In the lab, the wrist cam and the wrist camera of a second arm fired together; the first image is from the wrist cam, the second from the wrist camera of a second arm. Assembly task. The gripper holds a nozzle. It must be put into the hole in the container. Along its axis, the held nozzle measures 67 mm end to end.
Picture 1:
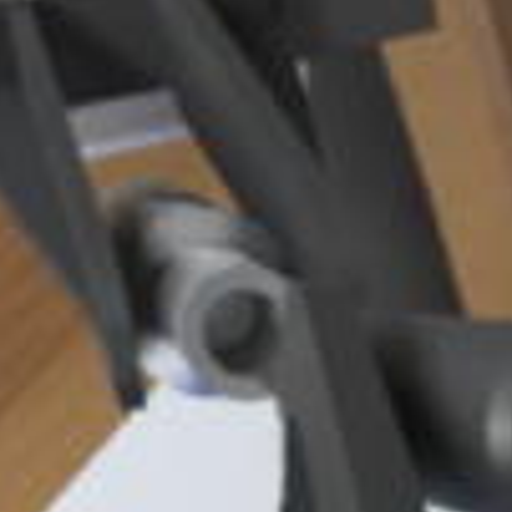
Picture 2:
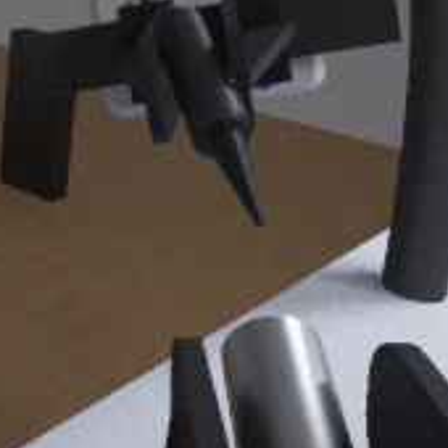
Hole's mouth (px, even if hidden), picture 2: [271, 353]
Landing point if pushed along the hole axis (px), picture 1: [220, 334]
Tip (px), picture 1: [262, 375]
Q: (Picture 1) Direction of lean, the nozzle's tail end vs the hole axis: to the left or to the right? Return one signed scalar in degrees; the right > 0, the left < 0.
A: 7
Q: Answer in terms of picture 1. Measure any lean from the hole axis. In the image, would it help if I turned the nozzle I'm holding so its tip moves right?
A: Yes
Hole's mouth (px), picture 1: [246, 333]
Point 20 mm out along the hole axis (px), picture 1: [278, 361]
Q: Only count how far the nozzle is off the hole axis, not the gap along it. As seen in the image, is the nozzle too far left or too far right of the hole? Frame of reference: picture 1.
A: Too far left
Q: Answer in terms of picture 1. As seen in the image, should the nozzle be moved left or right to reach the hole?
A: Right
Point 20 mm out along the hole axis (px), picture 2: [250, 258]
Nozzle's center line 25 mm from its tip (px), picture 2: [222, 134]
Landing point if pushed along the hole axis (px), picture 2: [291, 351]
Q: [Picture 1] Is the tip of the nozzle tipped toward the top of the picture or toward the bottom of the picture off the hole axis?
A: Down
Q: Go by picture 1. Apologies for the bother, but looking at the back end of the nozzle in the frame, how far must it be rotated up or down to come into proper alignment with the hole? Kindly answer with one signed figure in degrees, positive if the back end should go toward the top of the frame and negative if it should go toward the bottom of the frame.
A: -6°
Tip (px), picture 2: [259, 223]
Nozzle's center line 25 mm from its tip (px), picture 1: [351, 392]
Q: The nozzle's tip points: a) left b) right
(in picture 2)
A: b
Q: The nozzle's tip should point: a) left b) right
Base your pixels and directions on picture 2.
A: a
